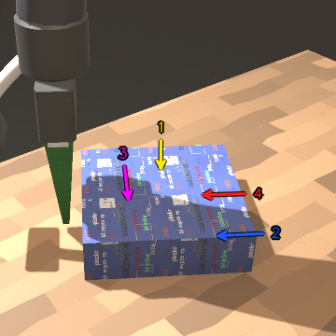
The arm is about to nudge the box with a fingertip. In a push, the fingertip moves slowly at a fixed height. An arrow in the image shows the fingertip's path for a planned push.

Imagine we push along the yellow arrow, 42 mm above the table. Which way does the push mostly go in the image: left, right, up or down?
down

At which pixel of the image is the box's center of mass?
(160, 206)

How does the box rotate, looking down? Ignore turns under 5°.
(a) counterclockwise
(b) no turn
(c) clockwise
b
